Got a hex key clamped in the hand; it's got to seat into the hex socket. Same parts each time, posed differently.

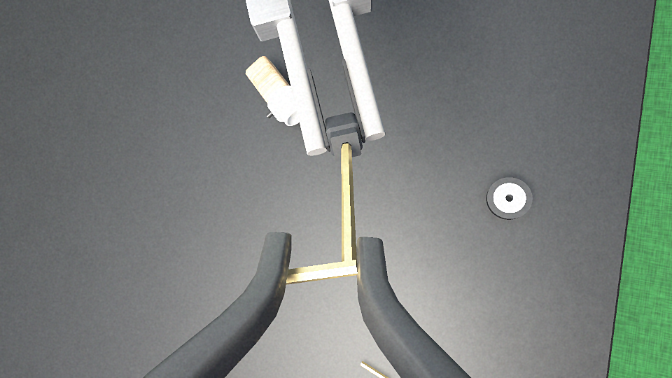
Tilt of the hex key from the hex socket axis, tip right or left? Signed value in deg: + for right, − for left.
5

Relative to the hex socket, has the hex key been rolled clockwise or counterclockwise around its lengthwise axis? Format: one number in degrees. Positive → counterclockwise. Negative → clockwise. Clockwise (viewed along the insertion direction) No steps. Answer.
0

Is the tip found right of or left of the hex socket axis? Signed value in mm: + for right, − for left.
0
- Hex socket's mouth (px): (346, 146)
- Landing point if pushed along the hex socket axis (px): (346, 146)

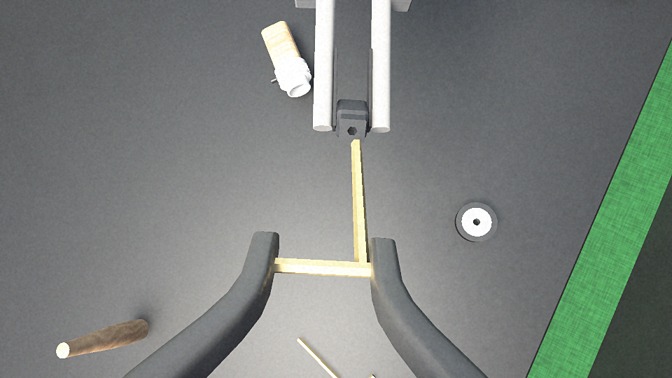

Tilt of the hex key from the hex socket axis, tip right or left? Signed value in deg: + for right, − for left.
1

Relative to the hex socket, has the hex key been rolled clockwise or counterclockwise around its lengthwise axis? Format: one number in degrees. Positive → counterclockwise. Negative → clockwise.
0

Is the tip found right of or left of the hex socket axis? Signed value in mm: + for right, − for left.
1
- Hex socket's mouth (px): (352, 131)
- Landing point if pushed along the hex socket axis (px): (355, 132)

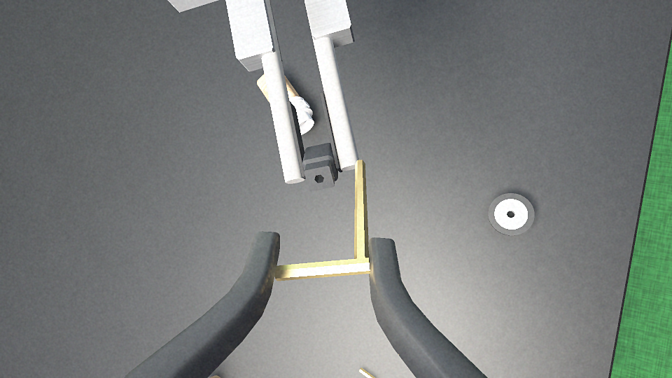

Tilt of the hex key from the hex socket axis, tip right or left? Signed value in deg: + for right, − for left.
2

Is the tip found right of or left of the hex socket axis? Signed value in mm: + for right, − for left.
18
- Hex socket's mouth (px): (319, 178)
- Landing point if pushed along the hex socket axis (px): (360, 163)

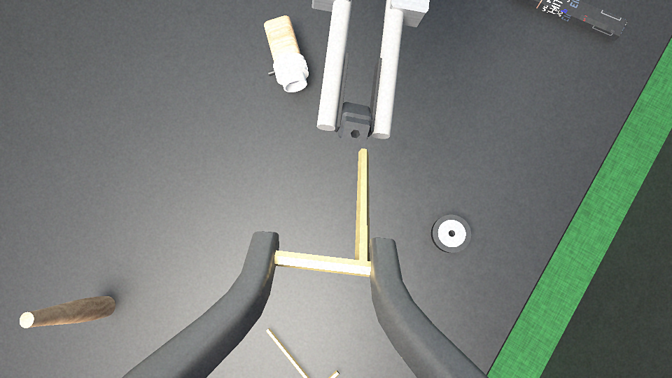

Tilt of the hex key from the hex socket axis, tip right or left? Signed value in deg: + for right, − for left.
3

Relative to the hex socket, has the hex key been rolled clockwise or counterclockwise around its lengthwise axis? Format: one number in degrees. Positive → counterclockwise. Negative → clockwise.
6

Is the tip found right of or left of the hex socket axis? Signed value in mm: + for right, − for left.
3
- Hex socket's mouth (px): (355, 133)
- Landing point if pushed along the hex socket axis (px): (361, 135)

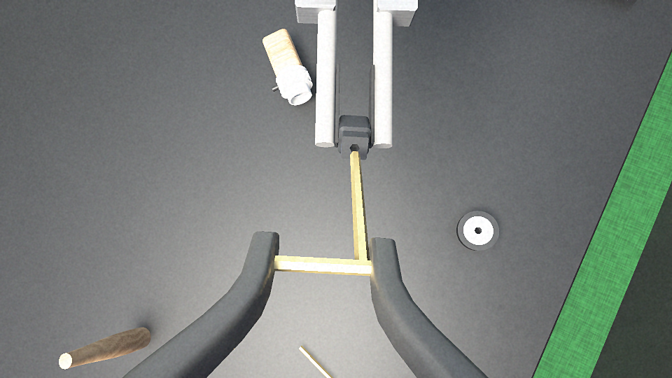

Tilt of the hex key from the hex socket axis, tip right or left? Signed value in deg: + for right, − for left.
0

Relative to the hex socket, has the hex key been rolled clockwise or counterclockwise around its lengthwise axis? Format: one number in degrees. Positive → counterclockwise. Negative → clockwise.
0

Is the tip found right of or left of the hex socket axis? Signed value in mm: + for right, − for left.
0
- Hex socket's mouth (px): (354, 148)
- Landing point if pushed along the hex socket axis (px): (354, 148)

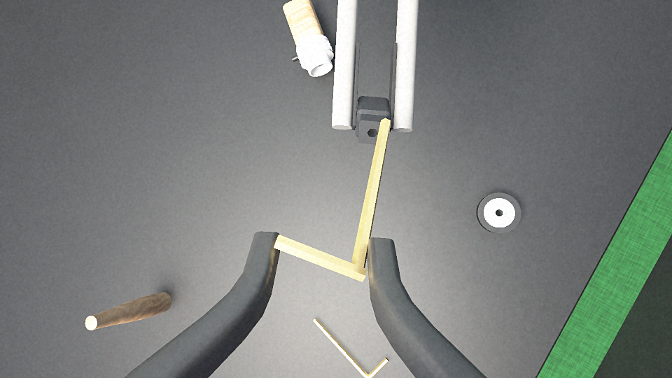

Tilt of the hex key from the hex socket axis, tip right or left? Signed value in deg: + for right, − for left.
9

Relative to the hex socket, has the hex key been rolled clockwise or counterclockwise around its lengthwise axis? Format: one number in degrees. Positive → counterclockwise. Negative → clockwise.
-20

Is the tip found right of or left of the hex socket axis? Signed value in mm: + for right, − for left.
6
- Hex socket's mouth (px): (372, 133)
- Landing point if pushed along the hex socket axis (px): (385, 115)

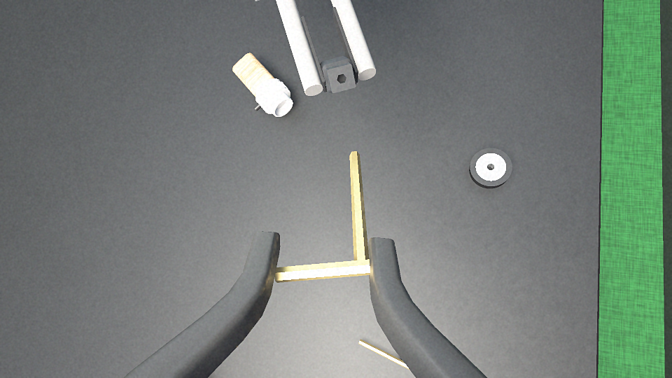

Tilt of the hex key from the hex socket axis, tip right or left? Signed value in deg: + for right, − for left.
8

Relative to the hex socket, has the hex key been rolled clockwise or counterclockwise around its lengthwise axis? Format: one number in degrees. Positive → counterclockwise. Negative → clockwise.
-6

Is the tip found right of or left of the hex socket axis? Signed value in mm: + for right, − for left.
2
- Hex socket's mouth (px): (341, 78)
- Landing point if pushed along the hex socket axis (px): (345, 137)

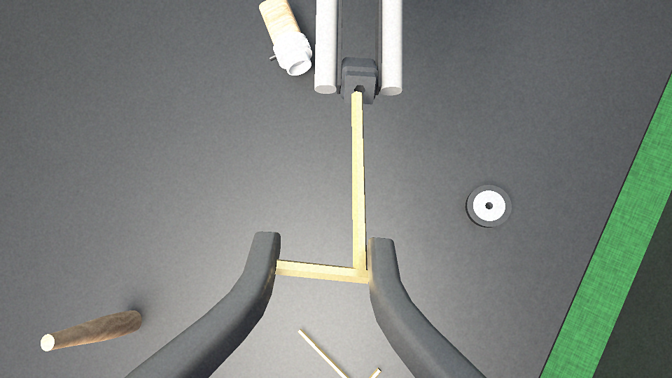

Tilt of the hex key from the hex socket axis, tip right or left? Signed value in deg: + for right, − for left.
4

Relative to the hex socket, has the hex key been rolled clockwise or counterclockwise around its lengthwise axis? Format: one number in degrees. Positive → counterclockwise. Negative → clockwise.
-13

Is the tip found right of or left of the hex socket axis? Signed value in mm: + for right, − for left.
-1
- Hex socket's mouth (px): (359, 90)
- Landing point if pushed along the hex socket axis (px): (356, 89)
